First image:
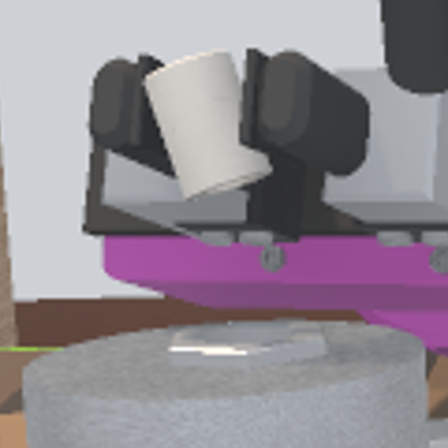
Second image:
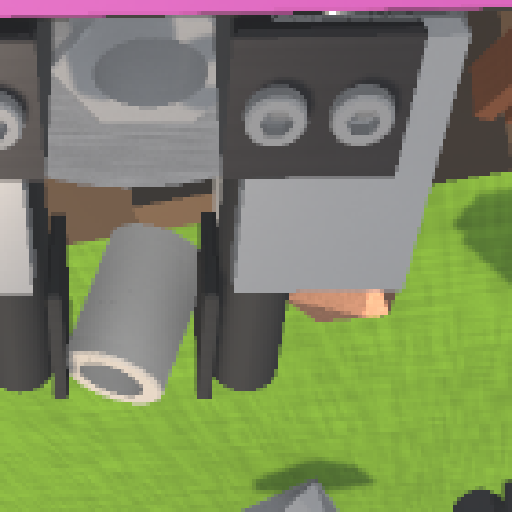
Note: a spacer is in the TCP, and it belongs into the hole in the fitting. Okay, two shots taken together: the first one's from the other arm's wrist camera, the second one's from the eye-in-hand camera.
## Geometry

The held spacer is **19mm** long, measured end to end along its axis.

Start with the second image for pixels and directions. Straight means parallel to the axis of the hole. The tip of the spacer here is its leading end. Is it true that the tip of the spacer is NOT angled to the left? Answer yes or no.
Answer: yes

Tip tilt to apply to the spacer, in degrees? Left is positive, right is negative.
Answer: +19.0°

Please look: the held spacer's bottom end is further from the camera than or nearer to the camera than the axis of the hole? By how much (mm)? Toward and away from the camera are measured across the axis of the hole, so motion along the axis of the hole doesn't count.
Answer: 5 mm further

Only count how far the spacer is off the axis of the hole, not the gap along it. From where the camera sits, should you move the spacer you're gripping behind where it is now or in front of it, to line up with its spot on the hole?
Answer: In front

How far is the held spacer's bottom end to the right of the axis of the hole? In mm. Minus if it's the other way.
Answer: 1

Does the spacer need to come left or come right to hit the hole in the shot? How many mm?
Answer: Left, 1 mm
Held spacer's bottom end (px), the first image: [229, 185]
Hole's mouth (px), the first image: [247, 334]
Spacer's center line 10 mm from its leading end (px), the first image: [206, 123]
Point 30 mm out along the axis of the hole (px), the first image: [236, 141]
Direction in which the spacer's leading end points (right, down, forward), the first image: [0.34, 0.94, -0.02]
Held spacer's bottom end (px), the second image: [159, 253]
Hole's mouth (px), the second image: [150, 74]
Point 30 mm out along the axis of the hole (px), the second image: [151, 280]
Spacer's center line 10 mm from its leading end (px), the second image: [134, 319]
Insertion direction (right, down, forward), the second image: [0.02, -0.97, 0.25]
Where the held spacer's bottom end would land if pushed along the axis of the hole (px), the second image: [158, 96]
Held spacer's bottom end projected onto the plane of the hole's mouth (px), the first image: [238, 341]

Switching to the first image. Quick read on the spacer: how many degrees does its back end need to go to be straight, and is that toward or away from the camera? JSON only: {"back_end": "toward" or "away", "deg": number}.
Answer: {"back_end": "toward", "deg": 10.9}

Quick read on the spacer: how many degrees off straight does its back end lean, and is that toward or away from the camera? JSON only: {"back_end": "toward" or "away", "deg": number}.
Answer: {"back_end": "away", "deg": 10.9}
